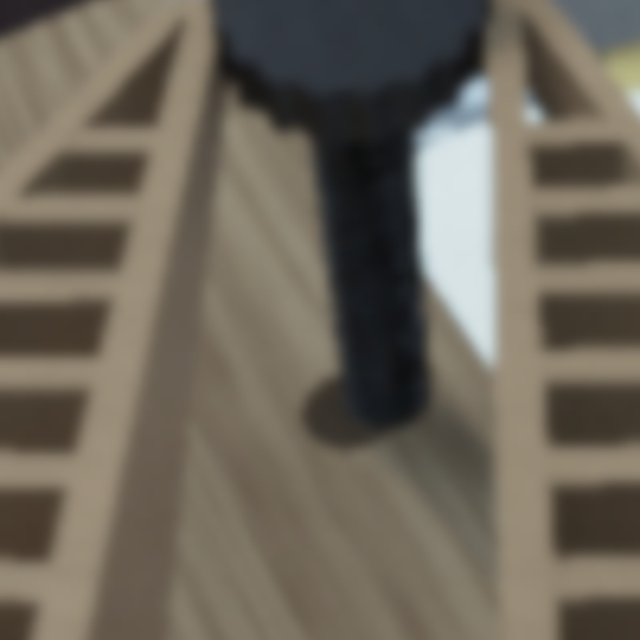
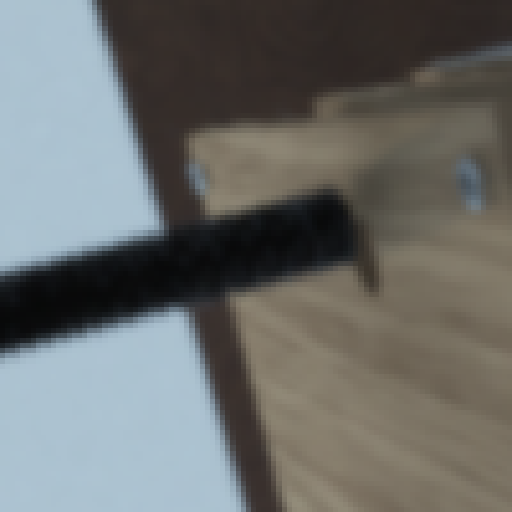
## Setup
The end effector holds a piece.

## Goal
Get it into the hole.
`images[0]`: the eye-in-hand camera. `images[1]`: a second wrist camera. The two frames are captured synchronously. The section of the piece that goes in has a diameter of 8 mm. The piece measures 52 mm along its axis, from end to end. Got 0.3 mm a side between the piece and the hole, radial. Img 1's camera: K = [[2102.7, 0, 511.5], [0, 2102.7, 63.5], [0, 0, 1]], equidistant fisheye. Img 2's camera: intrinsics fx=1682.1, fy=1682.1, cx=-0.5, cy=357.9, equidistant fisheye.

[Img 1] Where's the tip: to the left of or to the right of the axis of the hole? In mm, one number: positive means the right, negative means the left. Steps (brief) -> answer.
Tip at x=386, y=394, hole at x=351, y=409
Gap along the axis ≈ 1.8 mm
Pushed straight in, it lands at x=389, y=406
Its miss has a component of 38.4 px to the right
Scale that way ≈ 11.53 px/mm
Offset = 38.4 / 11.53 = 3.3 mm
=> 3.3
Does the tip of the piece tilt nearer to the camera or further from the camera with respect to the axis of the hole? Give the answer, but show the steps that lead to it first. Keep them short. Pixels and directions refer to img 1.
If it were straight, the piece would be seen about 38° from end-on
It's seen about 32° from end-on
Its tail end leans 38 - 32 = 6° nearer to the camera, so its tip points further from the camera
=> Further
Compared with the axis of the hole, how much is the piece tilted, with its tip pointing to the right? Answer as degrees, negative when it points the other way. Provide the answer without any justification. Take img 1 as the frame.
-4
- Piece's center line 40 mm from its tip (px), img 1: x=359, y=96
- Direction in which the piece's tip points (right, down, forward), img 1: [0.00, 0.65, 0.76]
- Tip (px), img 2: x=341, y=225
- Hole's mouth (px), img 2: x=362, y=251
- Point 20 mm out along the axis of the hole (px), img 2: x=161, y=310
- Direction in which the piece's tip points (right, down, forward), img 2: [0.95, -0.26, 0.19]
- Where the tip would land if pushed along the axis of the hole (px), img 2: x=358, y=220
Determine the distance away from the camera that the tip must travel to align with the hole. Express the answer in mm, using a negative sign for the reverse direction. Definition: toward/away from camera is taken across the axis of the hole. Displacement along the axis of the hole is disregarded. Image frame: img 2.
1.8
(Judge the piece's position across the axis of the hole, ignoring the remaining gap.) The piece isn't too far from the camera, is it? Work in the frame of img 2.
No, it isn't.
